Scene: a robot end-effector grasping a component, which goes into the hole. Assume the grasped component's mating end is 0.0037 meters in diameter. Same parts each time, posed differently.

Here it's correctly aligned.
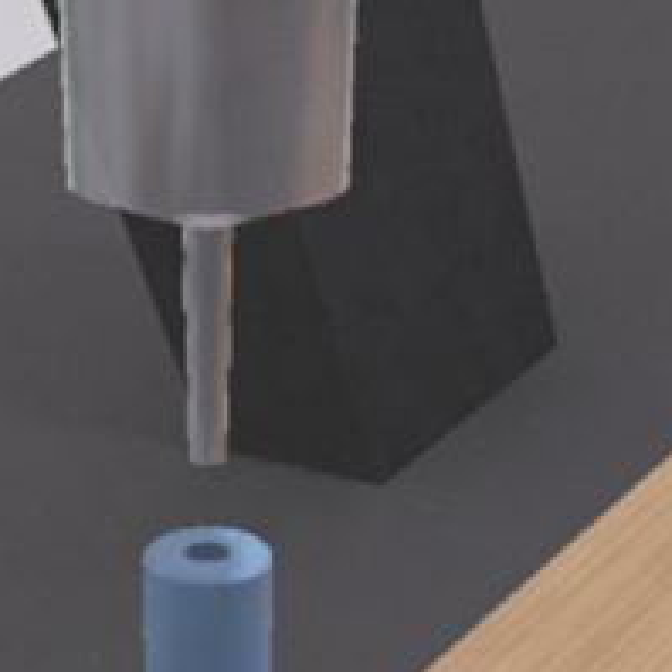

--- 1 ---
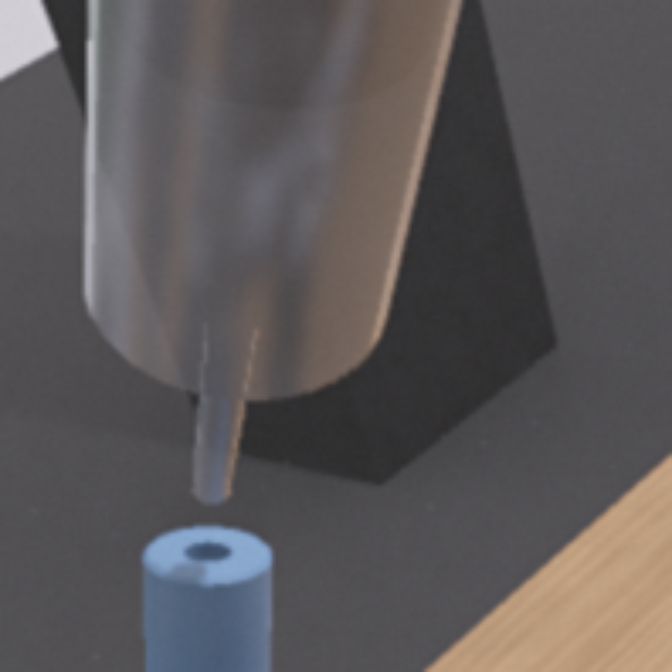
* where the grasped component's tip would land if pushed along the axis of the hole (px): (210, 567)
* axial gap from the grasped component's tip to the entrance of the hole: 7 mm

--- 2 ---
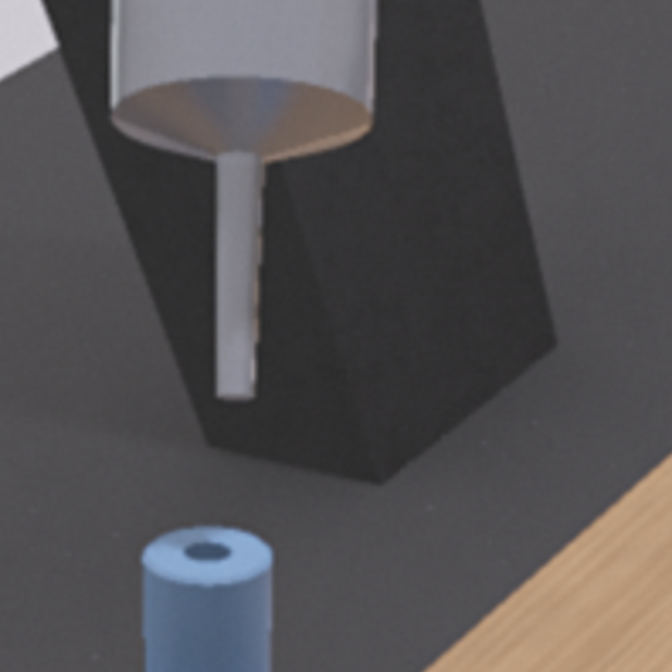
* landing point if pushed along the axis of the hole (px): (233, 543)
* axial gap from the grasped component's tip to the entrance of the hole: 13 mm

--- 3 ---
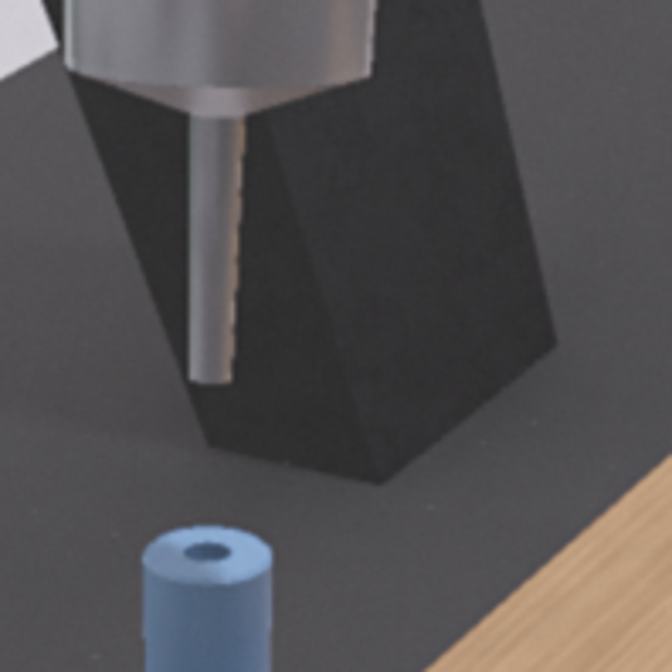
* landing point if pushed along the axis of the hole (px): (210, 583)
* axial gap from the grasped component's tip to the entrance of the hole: 17 mm

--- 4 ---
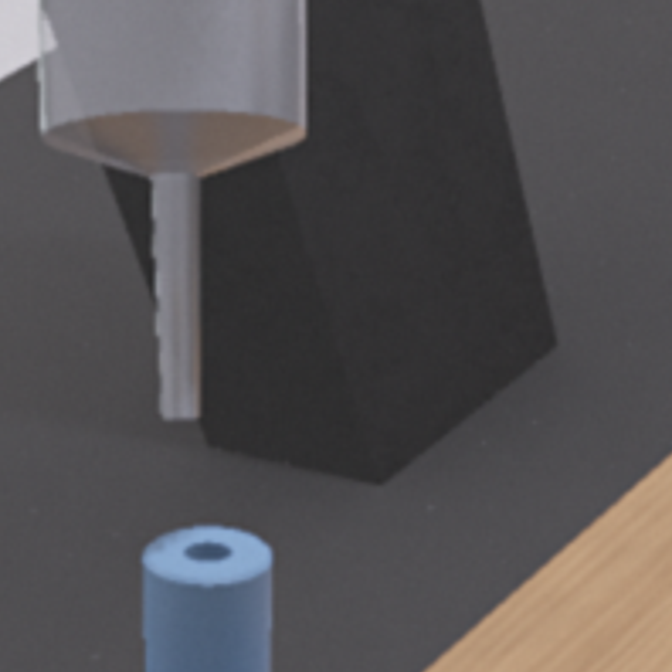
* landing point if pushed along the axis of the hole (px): (181, 544)
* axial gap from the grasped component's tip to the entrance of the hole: 11 mm

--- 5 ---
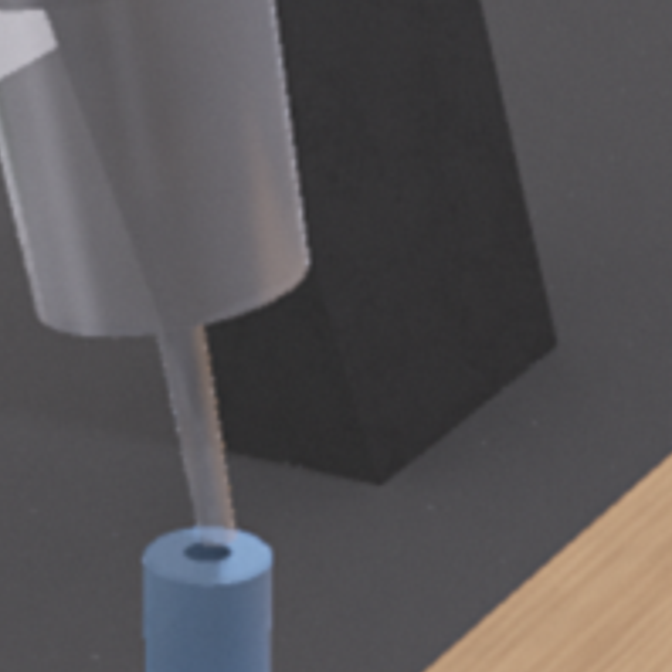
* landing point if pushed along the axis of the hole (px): (218, 555)
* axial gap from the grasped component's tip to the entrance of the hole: 2 mm

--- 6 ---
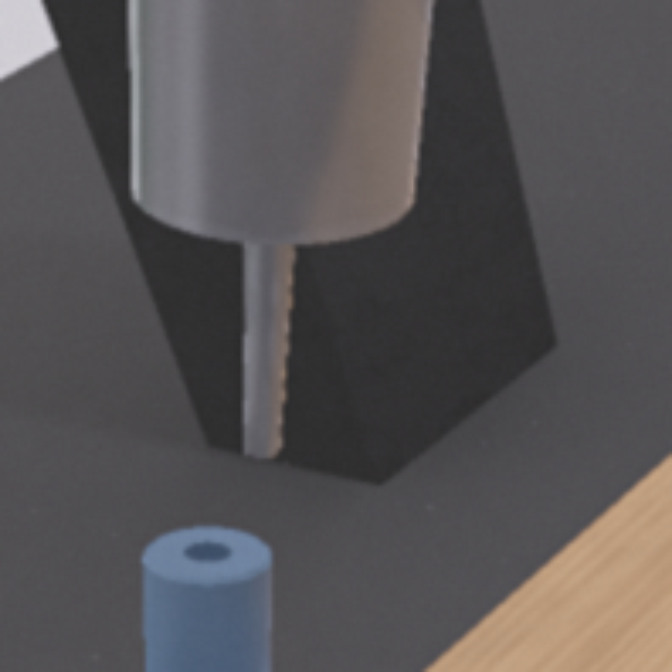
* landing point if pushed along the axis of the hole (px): (259, 537)
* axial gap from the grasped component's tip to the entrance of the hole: 8 mm

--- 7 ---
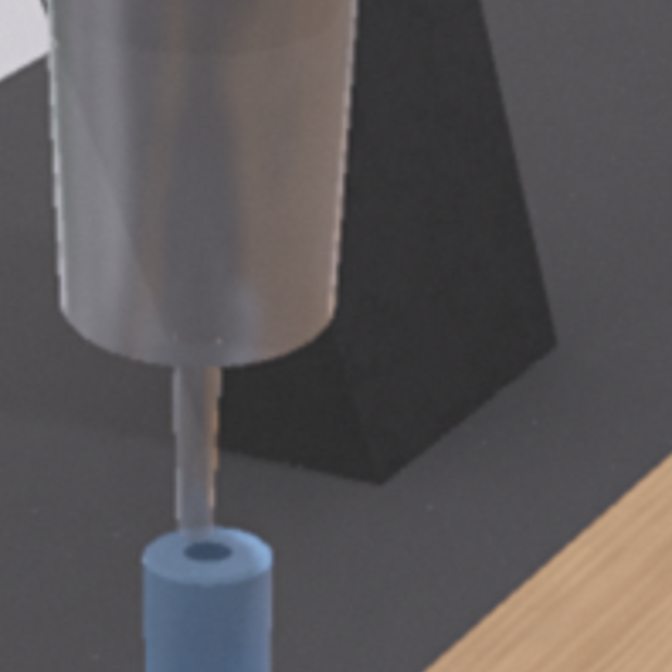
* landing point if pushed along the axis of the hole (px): (194, 535)
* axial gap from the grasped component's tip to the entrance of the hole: 0 mm
